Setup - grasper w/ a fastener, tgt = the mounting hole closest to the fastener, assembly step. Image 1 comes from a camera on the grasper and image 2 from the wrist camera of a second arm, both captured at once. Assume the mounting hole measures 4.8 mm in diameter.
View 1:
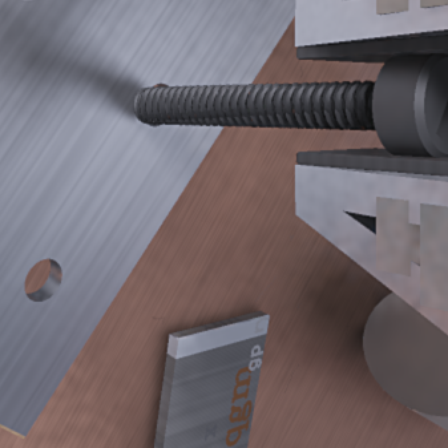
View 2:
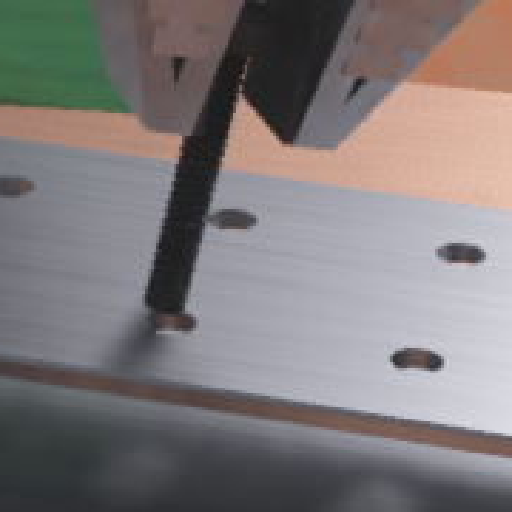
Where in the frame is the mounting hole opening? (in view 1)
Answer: (158, 105)
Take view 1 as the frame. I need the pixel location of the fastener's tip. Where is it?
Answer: (145, 105)
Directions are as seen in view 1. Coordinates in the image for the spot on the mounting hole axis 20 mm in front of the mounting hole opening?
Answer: (334, 154)
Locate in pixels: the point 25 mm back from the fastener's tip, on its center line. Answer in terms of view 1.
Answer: (394, 105)
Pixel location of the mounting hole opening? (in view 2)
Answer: (170, 322)
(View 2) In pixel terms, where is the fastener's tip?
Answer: (163, 306)
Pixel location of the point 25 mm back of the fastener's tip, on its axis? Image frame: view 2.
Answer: (228, 44)
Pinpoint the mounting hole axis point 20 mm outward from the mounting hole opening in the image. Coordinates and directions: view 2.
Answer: (176, 112)
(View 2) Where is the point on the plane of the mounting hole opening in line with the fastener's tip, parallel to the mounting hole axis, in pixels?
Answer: (163, 310)
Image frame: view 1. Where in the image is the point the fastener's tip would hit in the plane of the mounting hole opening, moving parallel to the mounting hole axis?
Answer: (142, 104)
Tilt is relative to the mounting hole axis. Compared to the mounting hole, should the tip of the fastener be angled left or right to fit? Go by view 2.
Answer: Right.
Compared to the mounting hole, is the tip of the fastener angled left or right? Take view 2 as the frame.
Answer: Left.
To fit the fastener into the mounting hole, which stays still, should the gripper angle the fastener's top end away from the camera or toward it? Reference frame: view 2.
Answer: Angle the top end 3.1 degrees toward the camera.
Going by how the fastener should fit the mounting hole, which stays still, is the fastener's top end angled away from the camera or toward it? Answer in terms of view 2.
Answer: The top end is angled 3.1 degrees away from the camera.
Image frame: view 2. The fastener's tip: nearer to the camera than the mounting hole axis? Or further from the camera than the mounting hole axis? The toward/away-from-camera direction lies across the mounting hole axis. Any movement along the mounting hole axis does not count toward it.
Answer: further
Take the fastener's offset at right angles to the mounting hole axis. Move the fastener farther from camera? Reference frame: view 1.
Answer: Yes
